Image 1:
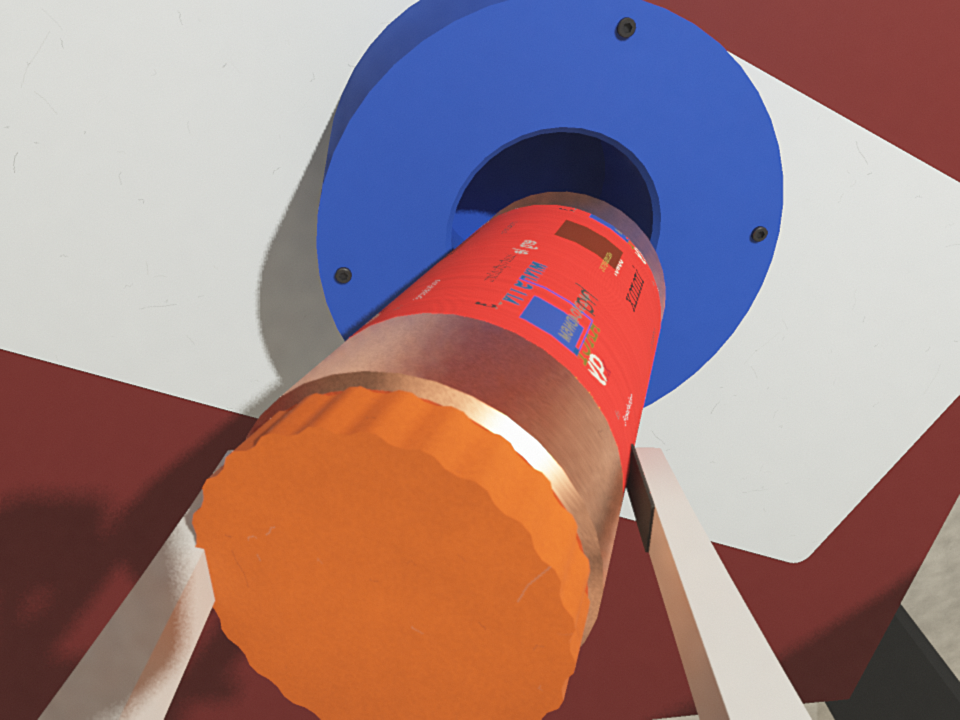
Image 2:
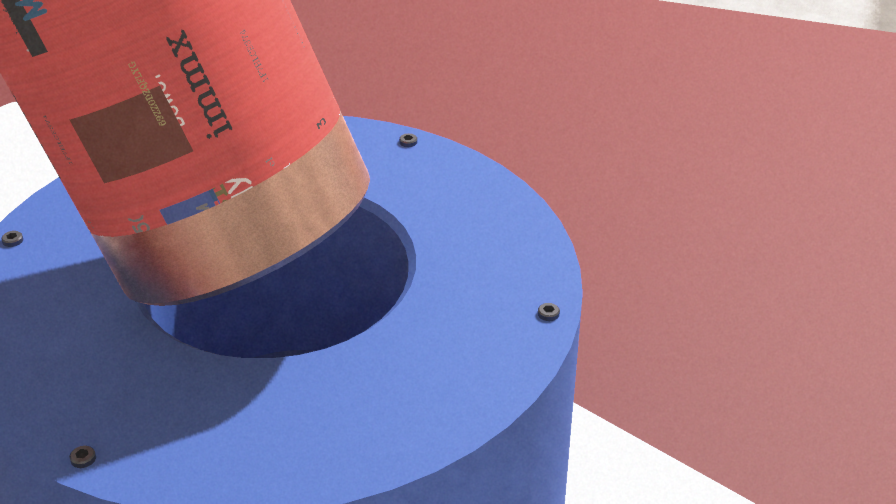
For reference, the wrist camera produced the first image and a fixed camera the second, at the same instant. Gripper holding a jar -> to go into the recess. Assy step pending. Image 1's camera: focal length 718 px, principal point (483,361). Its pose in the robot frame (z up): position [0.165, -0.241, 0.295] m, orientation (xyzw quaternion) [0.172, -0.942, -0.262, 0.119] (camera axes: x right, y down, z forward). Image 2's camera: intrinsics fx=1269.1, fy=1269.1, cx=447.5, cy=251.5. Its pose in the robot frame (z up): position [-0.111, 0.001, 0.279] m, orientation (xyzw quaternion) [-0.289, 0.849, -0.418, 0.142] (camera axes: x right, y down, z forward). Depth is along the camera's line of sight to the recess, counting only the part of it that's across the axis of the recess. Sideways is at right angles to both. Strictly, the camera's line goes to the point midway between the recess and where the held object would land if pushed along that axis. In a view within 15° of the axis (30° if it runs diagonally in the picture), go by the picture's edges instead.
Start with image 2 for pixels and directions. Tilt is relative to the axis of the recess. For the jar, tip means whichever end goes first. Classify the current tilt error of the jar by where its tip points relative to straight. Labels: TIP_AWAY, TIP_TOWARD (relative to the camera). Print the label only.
TIP_TOWARD
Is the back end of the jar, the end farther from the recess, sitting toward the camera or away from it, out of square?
Away from it
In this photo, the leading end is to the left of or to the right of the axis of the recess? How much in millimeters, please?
left, 5 mm
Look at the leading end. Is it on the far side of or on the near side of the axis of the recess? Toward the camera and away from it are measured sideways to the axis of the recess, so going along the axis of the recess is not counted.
near side
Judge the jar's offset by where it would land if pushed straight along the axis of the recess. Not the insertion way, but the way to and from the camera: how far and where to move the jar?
10 mm farther from the camera
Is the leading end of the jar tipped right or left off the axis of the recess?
right
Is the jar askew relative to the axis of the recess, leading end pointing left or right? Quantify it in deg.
right, 19°
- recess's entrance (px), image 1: (554,238)
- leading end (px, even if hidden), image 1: (562,291)
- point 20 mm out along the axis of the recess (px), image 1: (568,263)
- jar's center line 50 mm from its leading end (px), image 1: (524,355)
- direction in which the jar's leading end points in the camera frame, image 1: [0.29, -0.41, 0.86]
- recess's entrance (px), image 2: (275,263)
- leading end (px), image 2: (250,236)
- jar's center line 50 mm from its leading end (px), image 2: (154,48)
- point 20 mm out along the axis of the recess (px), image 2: (268,199)
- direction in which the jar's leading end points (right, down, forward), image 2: [0.37, 0.85, 0.37]
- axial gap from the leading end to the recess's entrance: 17 mm
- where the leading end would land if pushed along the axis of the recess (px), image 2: (256,289)
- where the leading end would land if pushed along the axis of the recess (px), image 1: (551,269)
